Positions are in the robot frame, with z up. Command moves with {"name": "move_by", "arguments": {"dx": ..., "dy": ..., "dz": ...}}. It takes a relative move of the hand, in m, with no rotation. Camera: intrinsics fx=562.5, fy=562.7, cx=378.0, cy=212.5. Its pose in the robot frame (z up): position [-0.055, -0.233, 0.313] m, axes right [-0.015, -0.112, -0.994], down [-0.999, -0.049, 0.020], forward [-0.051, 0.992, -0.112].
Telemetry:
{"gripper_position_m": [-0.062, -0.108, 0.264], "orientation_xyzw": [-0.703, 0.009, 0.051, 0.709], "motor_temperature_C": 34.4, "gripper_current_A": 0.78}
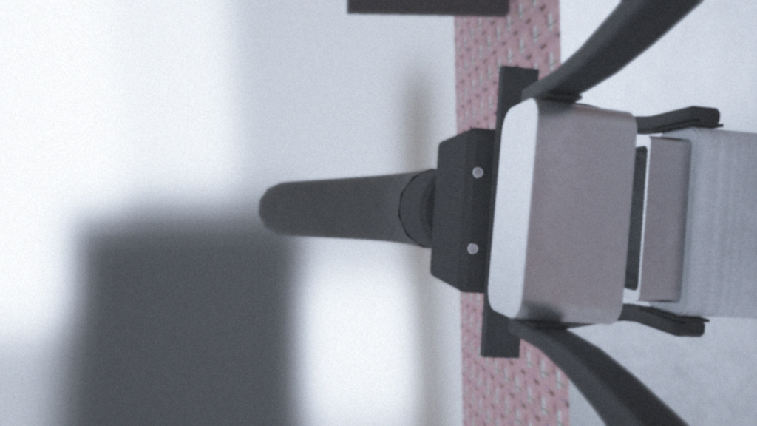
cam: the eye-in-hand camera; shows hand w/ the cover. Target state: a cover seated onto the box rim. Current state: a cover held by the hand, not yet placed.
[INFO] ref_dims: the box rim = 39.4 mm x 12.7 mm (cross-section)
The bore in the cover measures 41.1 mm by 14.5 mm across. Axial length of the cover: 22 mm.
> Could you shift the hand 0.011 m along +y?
{"name": "move_by", "arguments": {"dx": 0.000, "dy": 0.011, "dz": 0.000}}

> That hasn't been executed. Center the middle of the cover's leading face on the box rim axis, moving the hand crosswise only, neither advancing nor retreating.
{"name": "move_by", "arguments": {"dx": 0.000, "dy": 0.011, "dz": 0.000}}
